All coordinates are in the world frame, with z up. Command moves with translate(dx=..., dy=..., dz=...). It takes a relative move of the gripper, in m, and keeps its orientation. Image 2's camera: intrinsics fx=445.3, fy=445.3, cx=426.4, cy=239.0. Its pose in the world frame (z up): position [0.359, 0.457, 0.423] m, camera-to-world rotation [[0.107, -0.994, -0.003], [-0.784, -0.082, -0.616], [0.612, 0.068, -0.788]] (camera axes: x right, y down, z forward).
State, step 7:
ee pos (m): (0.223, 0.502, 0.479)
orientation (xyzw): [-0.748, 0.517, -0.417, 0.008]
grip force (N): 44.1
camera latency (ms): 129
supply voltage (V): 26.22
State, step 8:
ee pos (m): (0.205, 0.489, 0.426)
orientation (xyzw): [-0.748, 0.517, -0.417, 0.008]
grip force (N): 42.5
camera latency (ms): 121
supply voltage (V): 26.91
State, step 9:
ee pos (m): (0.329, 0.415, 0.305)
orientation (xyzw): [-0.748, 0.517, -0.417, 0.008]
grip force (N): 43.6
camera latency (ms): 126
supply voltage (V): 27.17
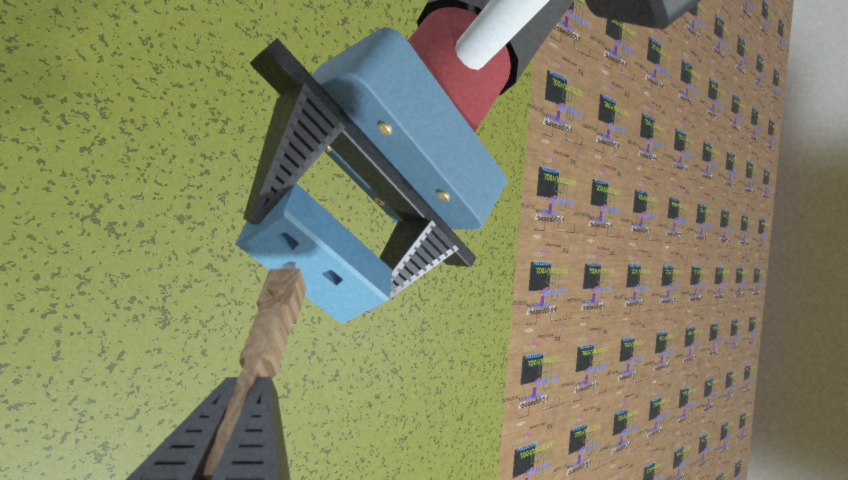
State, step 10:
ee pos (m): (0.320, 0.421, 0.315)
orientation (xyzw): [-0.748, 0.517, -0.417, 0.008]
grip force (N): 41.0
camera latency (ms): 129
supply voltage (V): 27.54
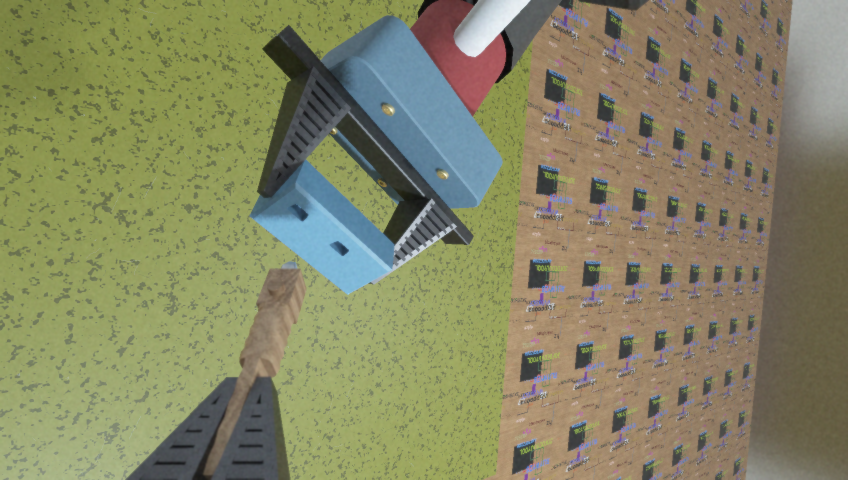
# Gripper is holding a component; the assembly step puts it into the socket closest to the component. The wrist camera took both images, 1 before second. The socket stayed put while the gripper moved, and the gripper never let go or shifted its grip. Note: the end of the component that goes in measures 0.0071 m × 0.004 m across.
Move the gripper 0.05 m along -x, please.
translate(dx=-0.050, dy=0.000, dz=0.000)
